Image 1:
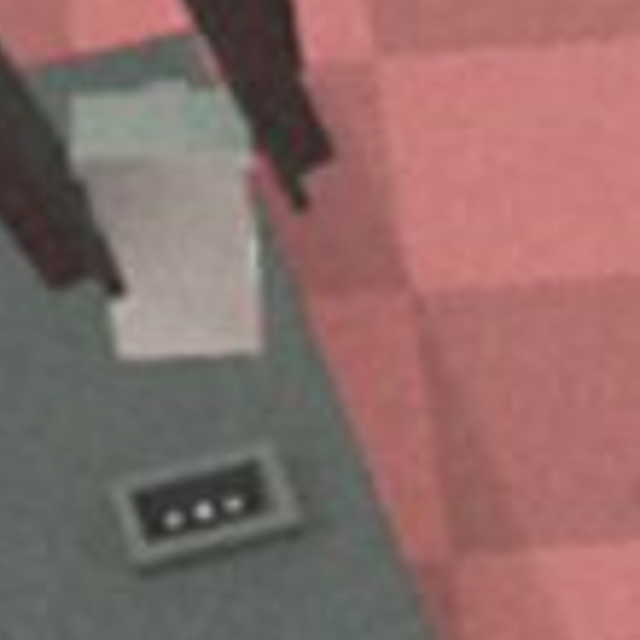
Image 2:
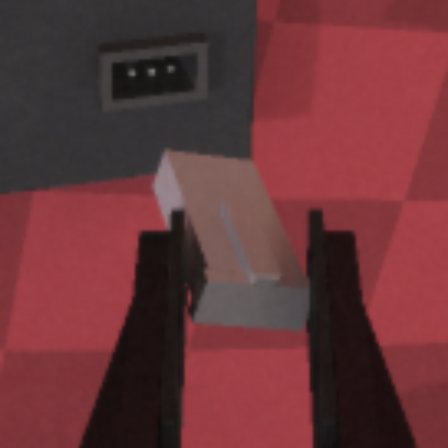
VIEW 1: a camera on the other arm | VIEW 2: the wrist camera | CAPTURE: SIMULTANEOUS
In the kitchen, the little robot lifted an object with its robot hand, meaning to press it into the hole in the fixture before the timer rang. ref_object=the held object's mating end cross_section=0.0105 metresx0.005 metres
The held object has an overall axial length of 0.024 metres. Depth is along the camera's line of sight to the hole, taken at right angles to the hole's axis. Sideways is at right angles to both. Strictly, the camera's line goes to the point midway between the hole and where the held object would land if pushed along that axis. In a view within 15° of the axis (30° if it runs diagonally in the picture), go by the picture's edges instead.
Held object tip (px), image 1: [190, 329]
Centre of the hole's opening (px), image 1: [203, 501]
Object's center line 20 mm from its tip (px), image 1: [166, 158]
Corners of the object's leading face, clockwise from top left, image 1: [120, 306], [260, 299], [261, 353], [119, 361]
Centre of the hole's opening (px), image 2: [154, 77]
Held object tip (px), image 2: [202, 172]
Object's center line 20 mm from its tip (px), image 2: [246, 283]
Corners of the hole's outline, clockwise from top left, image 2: [111, 63], [197, 52], [196, 90], [112, 100]
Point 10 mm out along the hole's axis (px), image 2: [175, 117]
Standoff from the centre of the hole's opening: 2.22 cm
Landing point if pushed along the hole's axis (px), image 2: [154, 76]
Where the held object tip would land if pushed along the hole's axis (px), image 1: [201, 500]

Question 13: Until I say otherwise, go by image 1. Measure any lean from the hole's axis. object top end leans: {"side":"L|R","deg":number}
{"side":"L","deg":3}

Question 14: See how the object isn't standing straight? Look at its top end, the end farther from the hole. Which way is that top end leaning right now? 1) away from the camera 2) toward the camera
2

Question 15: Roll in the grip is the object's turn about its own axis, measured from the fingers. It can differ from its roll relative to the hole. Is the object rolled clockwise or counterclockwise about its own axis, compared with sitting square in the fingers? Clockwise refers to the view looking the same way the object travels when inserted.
Clockwise

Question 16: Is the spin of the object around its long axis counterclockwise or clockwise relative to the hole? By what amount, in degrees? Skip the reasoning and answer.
Clockwise, 16°

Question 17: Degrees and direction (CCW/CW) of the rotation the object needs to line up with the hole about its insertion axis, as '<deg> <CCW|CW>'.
16 CCW
